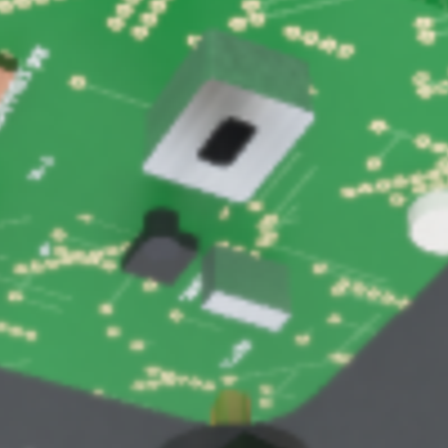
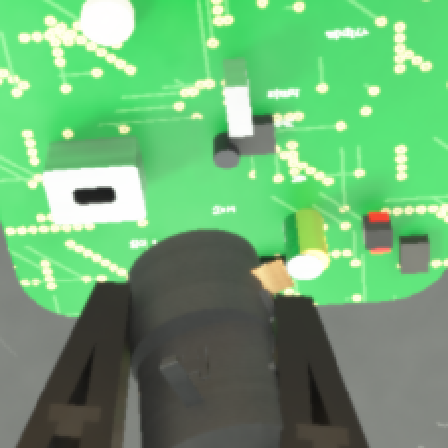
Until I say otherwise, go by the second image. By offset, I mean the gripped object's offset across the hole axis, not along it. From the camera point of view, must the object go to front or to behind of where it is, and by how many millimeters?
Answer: To behind, 10.3 mm
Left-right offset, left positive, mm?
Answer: -13.6 mm
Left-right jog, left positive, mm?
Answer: 13.6 mm
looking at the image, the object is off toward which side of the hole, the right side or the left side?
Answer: the right side
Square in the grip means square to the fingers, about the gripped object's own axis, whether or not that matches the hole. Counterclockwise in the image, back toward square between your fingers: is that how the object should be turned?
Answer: No
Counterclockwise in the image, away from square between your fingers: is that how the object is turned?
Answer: Yes
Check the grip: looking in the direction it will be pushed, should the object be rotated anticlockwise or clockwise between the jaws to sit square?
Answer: It should be rotated clockwise between the jaws.
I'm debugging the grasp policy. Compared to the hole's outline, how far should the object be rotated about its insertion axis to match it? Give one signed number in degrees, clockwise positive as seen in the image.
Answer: 17°
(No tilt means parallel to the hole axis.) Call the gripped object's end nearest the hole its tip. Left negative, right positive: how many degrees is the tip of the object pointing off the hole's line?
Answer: -5°
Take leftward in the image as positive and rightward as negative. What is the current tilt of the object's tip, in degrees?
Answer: 5°
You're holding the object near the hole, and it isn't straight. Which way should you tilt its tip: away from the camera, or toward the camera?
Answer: toward
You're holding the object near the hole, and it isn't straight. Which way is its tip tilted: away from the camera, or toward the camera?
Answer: away
